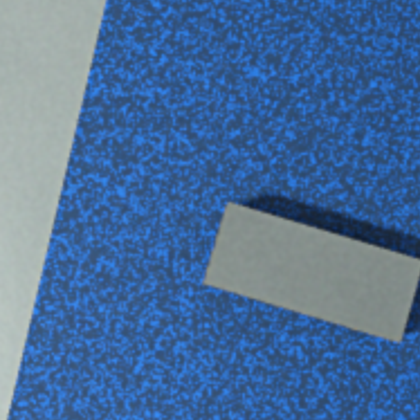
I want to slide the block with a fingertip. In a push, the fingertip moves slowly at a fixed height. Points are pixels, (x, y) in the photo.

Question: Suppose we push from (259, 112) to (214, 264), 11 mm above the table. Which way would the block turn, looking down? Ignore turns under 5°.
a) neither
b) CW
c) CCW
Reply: c
